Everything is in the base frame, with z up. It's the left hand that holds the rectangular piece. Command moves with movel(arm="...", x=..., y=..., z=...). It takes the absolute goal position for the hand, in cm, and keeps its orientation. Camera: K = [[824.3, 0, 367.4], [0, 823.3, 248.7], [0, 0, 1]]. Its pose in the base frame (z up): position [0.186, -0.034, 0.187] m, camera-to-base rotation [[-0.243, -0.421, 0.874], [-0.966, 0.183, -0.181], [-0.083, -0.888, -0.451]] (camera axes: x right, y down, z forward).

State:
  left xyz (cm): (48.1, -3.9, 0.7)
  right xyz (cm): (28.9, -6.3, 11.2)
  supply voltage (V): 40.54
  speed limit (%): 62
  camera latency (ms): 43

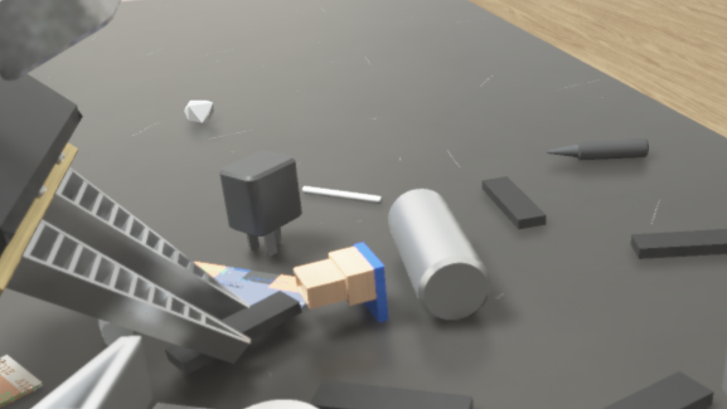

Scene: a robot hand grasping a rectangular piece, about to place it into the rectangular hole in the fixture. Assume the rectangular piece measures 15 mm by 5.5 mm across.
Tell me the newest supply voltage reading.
40.54 V
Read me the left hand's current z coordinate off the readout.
0.7 cm
